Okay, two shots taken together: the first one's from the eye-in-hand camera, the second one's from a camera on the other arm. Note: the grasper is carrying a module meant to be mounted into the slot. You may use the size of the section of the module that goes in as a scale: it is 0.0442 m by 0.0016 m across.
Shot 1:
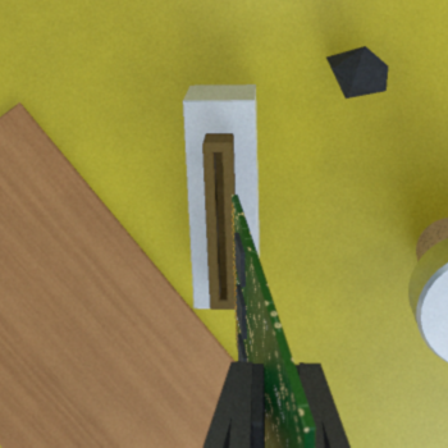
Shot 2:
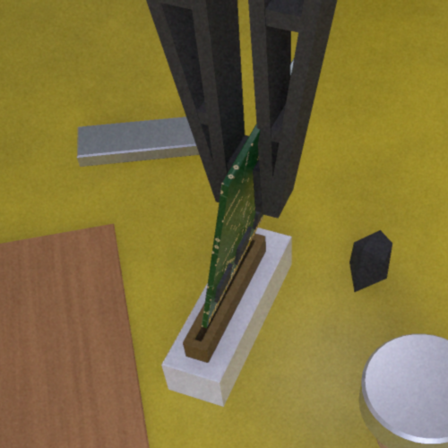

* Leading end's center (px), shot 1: [236, 272]
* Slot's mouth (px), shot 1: [220, 229]
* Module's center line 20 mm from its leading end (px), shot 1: [252, 329]
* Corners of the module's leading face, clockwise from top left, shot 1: [231, 195], [237, 194], [241, 341], [235, 342]
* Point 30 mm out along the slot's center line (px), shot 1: [209, 297]
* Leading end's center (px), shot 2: [233, 269]
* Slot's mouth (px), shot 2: [226, 286]
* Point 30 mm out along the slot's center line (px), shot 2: [218, 220]
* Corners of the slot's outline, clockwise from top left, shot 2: [249, 238], [255, 239], [201, 341], [194, 338]
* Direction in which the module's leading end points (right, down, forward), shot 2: [-0.21, 0.45, 0.86]
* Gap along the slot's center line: 14.5 mm
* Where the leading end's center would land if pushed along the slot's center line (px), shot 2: [236, 299]
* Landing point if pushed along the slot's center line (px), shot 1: [239, 241]
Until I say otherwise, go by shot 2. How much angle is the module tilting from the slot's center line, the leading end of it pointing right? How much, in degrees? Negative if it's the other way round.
-9
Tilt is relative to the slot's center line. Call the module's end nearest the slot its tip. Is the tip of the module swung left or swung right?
It's swung left.
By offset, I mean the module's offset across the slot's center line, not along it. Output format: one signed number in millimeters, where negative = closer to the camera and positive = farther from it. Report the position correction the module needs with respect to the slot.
5.6
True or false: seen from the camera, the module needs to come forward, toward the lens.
False
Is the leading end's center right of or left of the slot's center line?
Right
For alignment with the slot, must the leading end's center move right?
No
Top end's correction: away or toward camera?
away
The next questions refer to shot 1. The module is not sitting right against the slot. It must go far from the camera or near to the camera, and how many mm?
Near to the camera, by 2.9 mm.
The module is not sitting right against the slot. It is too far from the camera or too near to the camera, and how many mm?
Too far from the camera, by 2.9 mm.
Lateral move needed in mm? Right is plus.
-5.6 mm
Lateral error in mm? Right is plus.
5.6 mm
